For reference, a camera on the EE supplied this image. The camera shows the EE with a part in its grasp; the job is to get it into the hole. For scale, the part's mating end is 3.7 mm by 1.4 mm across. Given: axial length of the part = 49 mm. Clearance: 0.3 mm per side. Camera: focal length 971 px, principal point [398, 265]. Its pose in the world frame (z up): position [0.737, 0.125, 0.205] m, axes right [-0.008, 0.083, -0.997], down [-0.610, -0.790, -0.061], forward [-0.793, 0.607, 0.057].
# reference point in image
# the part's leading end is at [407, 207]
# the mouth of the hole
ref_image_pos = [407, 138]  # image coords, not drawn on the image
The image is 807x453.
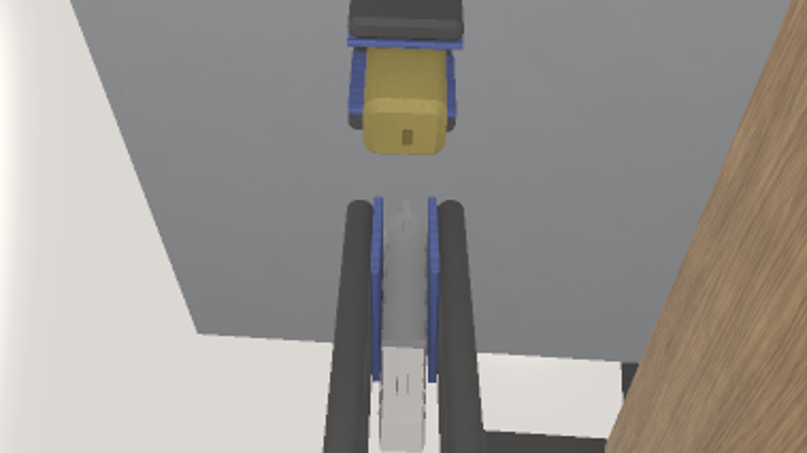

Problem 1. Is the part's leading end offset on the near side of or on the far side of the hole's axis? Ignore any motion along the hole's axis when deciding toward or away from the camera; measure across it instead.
far side
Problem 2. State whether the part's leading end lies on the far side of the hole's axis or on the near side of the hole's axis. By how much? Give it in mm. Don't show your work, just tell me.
far side, 3 mm
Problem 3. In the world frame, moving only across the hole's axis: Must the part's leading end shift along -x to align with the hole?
no
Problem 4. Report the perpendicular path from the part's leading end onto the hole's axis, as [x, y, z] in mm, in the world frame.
[2.8, 0.2, 0.1]
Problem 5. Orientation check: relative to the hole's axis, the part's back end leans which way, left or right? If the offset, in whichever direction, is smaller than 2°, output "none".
none
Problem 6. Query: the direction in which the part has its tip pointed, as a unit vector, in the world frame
[-0.02, 1.00, 0.06]
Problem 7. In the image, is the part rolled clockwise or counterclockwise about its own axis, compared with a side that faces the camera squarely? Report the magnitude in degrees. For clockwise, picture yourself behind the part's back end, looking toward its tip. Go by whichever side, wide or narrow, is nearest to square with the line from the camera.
Can't tell exactly from this view: somewhere between 28° clockwise and 7° counterclockwise. A closer look or another angle would help.
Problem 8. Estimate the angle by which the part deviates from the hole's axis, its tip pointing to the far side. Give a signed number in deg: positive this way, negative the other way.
-3
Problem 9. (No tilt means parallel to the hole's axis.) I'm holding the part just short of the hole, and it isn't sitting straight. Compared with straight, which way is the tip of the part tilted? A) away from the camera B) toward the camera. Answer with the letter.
B
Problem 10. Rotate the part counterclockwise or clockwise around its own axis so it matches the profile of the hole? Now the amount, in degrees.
Hard to tell from this view: somewhere between 18° clockwise and 17° counterclockwise. A closer look or another angle would help.
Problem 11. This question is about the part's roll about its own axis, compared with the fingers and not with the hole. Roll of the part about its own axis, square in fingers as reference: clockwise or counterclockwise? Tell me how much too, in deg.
Unclear from this view: somewhere between 27° clockwise and 8° counterclockwise. A closer look or another angle would help.
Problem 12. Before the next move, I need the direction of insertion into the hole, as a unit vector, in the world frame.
[-0.07, 0.99, 0.07]
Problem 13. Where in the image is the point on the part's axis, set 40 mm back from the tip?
[402, 391]
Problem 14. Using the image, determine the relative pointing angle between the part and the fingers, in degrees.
16°
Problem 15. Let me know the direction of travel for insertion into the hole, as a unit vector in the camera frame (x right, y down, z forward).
[0.01, -0.75, 0.67]
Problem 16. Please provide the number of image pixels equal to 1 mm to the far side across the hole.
3.9
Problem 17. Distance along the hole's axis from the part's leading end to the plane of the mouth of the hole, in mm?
16 mm
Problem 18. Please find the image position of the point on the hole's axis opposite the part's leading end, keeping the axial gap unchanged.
[406, 196]
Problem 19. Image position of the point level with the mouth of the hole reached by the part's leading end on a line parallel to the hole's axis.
[407, 149]
